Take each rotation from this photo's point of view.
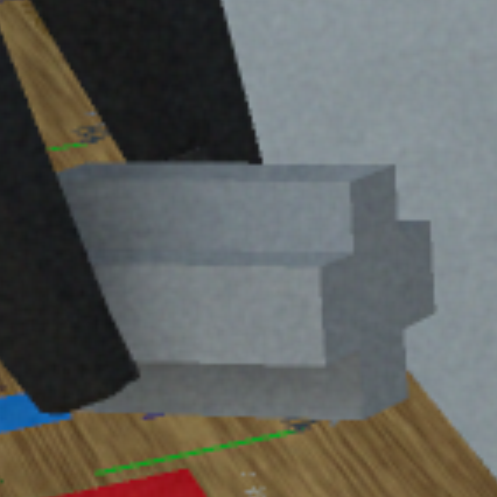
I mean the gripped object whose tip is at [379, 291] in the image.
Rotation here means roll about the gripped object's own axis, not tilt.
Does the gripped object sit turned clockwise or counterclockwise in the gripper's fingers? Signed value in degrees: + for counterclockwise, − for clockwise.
-11
